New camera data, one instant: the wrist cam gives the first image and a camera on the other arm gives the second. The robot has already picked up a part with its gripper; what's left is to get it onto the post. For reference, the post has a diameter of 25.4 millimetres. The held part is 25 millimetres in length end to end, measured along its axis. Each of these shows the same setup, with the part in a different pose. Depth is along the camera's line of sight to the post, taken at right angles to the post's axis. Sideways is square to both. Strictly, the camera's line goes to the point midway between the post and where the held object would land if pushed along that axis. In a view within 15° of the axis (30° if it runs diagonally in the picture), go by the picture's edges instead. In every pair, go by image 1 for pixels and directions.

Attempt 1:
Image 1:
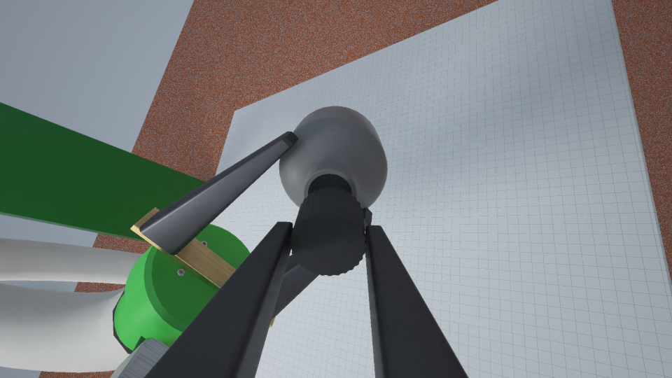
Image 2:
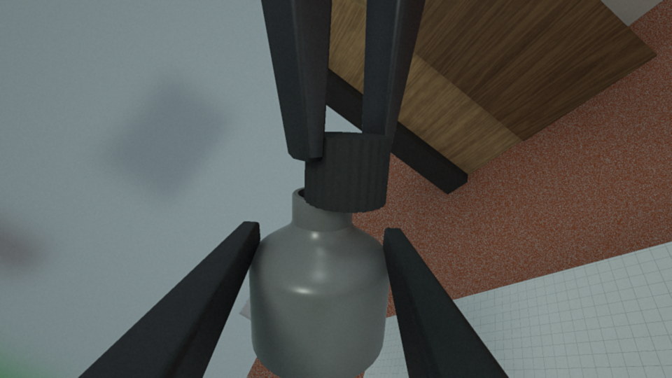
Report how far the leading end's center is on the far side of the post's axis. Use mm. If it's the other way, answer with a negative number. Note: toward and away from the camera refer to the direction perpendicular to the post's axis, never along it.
12

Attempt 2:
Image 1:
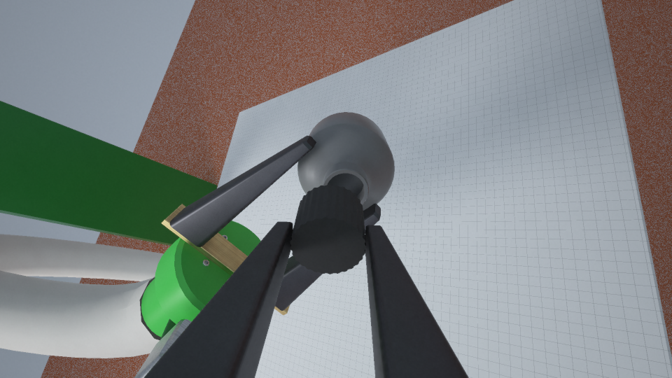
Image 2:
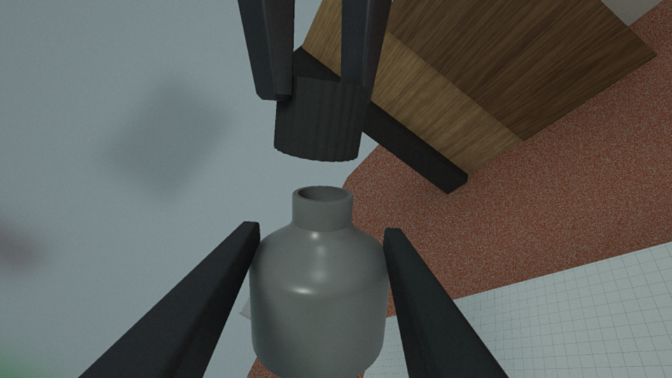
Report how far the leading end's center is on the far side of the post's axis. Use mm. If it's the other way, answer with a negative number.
3

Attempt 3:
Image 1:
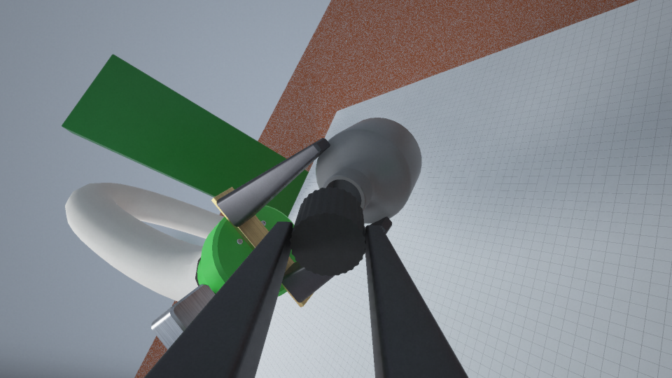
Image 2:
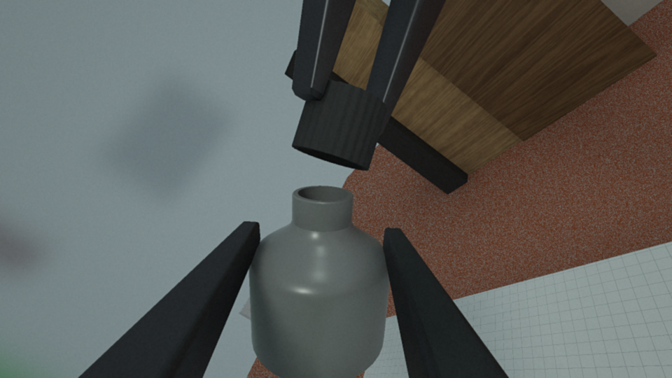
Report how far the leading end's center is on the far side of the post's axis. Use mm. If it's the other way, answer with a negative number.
3

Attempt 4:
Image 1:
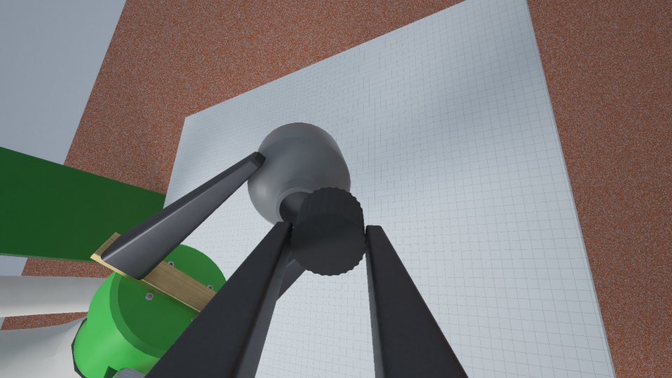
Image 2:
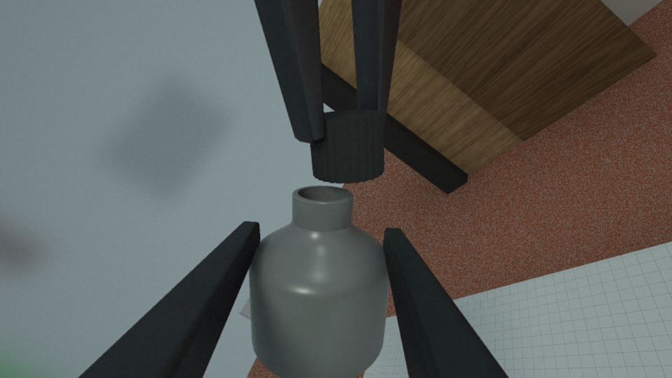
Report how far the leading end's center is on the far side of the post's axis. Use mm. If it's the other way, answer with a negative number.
1

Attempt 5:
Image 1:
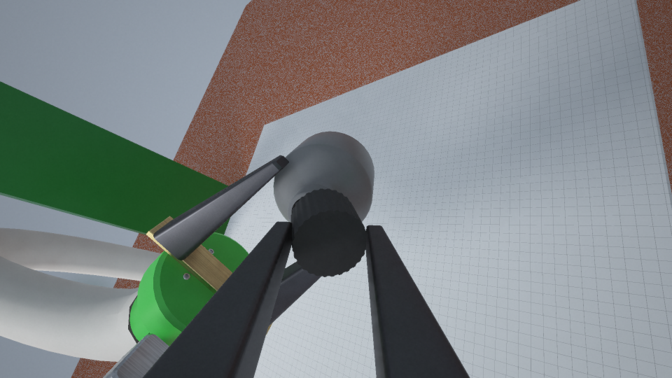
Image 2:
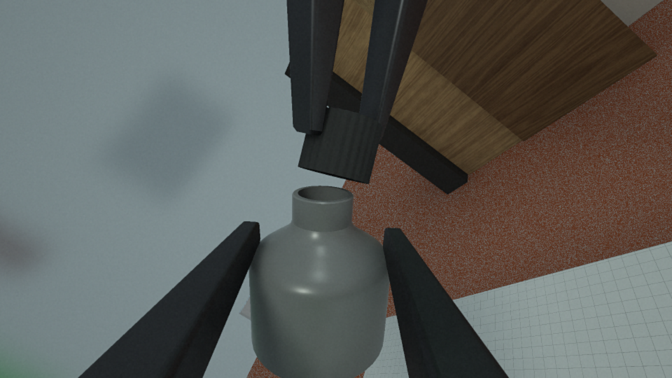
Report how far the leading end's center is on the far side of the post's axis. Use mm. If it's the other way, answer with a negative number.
-5

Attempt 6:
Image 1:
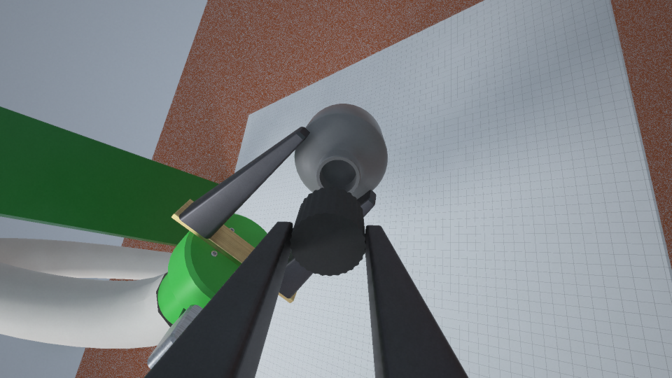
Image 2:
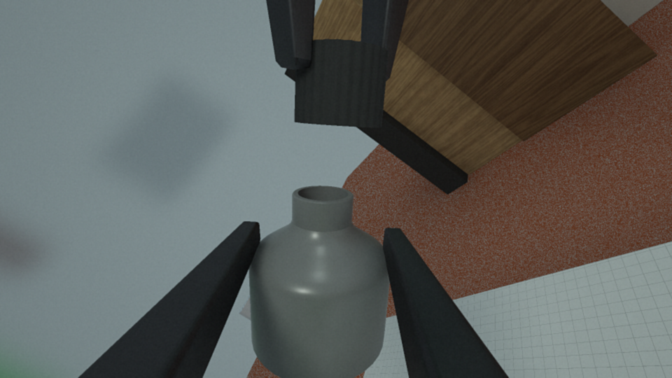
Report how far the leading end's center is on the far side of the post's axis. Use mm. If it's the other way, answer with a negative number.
9
